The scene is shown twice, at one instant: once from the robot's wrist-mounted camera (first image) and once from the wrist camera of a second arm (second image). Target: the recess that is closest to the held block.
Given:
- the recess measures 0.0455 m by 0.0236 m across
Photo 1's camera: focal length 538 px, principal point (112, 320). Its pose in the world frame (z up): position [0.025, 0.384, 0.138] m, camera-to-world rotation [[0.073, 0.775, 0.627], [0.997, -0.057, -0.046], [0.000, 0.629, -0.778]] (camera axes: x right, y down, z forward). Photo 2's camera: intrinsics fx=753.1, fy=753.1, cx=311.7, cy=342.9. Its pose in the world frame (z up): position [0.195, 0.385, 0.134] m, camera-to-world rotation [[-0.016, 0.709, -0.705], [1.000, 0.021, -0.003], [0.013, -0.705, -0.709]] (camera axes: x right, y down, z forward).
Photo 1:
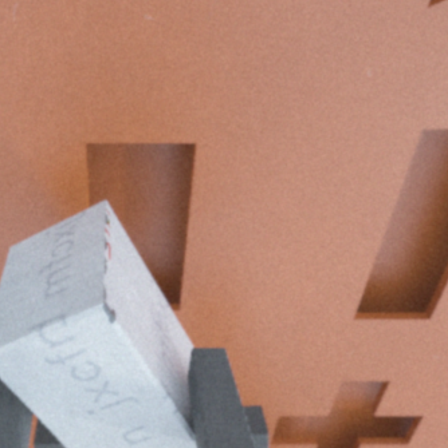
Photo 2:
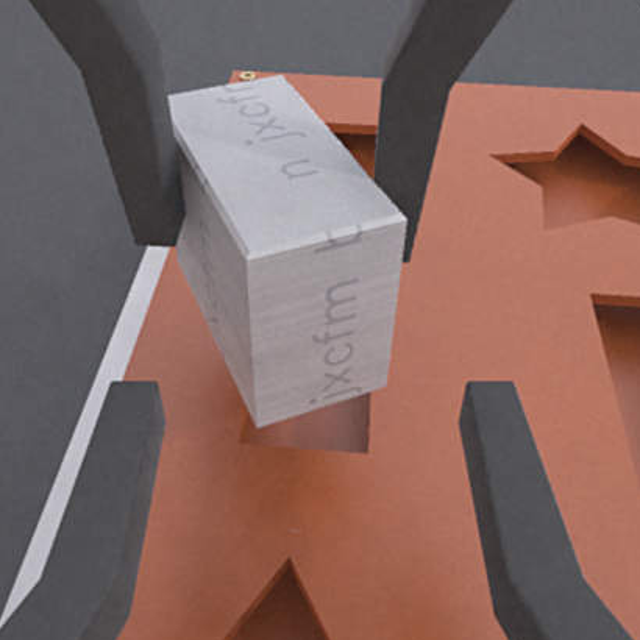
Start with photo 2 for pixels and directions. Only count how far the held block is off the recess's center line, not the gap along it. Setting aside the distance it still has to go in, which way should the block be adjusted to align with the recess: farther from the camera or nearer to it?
Farther
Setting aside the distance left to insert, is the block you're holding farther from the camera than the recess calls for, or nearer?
Nearer
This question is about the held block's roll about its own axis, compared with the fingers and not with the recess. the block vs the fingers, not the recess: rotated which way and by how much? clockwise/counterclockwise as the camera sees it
counterclockwise, 28°
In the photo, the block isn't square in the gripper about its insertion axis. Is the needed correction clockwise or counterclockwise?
Clockwise
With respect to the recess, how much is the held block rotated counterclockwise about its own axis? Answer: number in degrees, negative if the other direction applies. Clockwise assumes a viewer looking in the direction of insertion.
28
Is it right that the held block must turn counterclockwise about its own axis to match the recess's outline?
no
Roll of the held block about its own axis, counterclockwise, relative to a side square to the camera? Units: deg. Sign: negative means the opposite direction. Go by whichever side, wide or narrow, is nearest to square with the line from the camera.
20
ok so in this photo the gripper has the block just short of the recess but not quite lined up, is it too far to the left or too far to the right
too far to the left
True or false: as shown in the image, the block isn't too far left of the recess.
False
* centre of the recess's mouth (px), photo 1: (138, 236)
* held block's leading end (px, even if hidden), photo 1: (109, 299)
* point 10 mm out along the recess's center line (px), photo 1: (139, 258)
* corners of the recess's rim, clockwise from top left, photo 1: (86, 143), (196, 143), (180, 310), (91, 310)
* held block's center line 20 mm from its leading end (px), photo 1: (108, 360)
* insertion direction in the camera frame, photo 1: [0.00, -0.63, 0.78]
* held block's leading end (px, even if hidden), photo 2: (273, 321)
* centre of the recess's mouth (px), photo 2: (313, 357)
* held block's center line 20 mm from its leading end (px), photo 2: (270, 231)
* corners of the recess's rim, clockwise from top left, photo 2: (269, 280), (375, 287), (368, 453), (237, 443)
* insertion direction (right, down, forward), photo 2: [-0.01, 0.70, 0.71]
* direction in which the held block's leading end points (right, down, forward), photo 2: [-0.01, 0.70, 0.71]
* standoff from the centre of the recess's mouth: 0.0161 m
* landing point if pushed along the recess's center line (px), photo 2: (275, 381)
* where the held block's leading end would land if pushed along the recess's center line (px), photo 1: (109, 261)
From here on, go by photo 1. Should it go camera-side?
Yes.
